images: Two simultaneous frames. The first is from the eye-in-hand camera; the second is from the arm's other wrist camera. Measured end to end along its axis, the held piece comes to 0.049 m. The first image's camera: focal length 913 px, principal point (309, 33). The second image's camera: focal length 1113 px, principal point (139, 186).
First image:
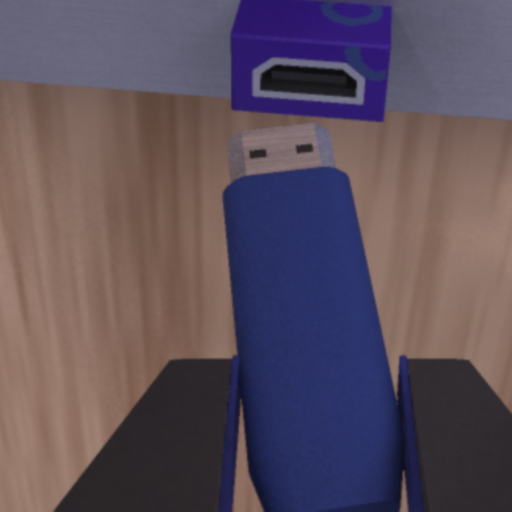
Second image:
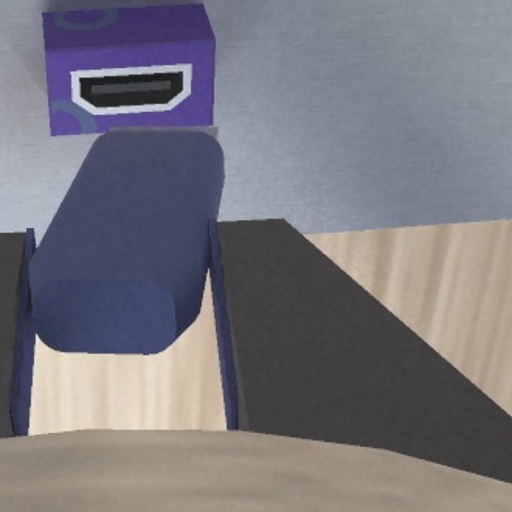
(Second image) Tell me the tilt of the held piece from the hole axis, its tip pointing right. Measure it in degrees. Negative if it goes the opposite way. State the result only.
11
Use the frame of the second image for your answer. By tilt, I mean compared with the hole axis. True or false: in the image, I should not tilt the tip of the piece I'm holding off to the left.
False
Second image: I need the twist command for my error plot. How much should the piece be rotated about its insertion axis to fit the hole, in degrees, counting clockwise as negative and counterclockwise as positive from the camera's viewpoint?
-2°
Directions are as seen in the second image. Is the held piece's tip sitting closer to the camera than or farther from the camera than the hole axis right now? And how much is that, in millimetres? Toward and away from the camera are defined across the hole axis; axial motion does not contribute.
farther, 0.6 mm
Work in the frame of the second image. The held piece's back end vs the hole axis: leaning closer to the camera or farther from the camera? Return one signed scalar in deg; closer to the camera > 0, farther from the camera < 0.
16
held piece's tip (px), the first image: (277, 136)
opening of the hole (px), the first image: (308, 80)
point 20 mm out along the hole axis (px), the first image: (295, 167)
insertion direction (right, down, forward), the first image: [0.08, -0.52, 0.85]
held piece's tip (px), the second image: (165, 142)
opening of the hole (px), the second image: (131, 90)
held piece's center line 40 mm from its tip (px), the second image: (118, 275)
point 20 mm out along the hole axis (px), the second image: (147, 169)
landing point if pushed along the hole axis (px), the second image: (153, 89)
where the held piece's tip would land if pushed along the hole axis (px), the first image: (288, 78)
